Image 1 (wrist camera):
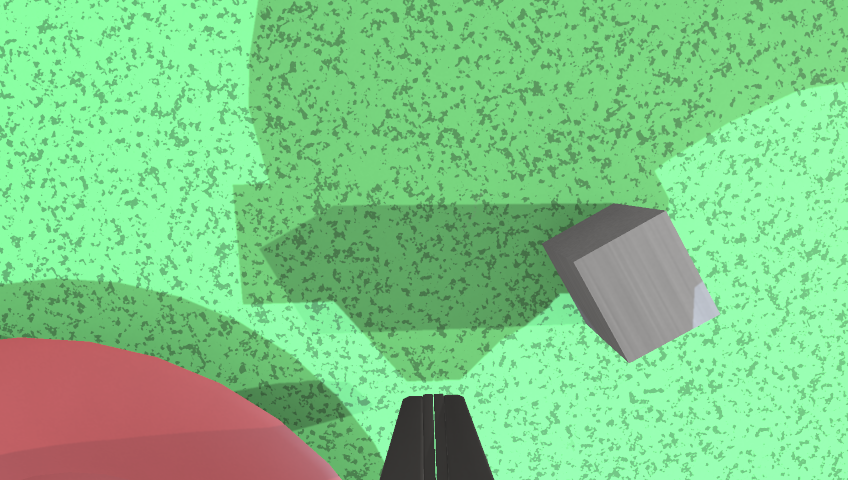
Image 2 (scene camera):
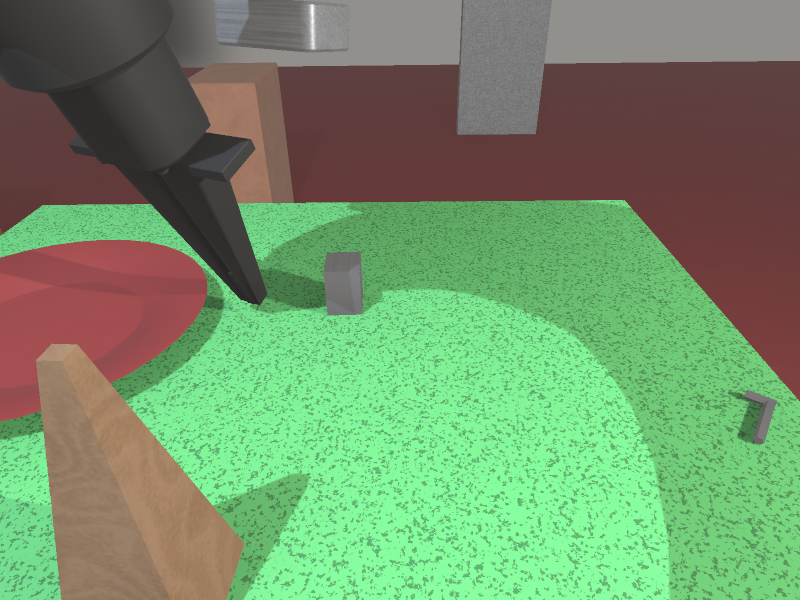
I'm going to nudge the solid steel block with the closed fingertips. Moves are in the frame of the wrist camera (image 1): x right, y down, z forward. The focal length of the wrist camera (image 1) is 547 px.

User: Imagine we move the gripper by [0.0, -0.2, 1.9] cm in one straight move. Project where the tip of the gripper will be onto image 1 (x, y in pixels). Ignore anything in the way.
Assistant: [432, 378]

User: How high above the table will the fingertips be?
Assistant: -0.8 cm

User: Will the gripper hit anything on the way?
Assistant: Yes.
